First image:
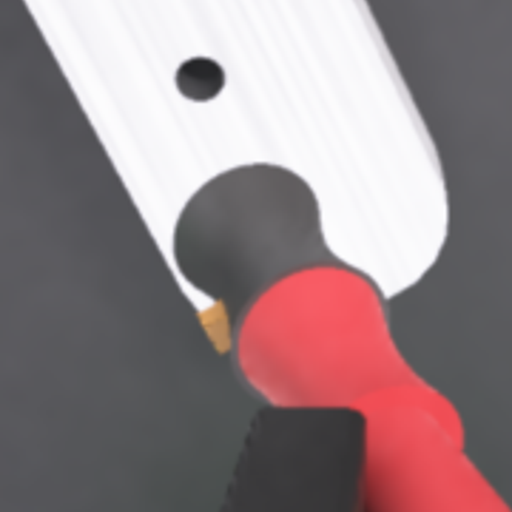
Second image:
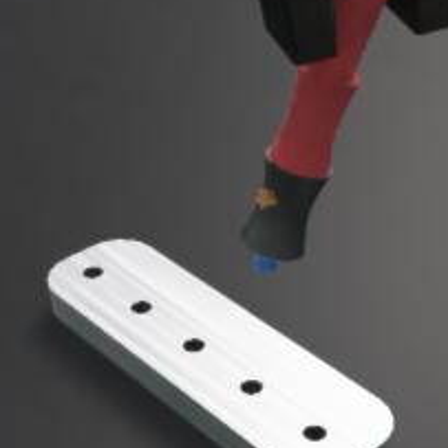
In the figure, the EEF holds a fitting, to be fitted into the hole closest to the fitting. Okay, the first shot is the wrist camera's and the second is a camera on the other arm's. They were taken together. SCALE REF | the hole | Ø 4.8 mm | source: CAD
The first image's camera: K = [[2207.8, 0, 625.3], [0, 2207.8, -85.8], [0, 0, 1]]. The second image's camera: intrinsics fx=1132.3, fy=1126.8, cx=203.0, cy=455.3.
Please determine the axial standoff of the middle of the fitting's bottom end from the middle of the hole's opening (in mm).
27.4 mm
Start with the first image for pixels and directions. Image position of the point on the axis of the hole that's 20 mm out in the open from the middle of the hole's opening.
x=191, y=177
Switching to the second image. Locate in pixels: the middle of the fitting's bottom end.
x=264, y=266
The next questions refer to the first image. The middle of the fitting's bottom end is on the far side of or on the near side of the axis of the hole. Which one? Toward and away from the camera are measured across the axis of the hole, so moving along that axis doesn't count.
Near side
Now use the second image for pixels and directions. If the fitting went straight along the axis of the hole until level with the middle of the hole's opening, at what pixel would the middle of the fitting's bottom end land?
x=265, y=379
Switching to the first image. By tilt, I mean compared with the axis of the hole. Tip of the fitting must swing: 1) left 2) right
2
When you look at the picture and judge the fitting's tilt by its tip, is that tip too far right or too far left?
The tip is too far left.
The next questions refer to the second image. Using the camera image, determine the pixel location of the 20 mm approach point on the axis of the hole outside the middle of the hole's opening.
x=249, y=306
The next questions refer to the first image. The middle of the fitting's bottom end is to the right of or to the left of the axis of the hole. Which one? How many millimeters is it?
Right, 3.3 mm
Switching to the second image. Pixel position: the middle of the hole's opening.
x=251, y=387
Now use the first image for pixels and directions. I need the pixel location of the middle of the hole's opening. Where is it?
x=200, y=79
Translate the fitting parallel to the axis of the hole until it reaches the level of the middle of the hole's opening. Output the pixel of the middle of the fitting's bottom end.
x=236, y=65
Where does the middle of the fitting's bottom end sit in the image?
x=229, y=202
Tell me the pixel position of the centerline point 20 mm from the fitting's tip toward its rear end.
x=304, y=324
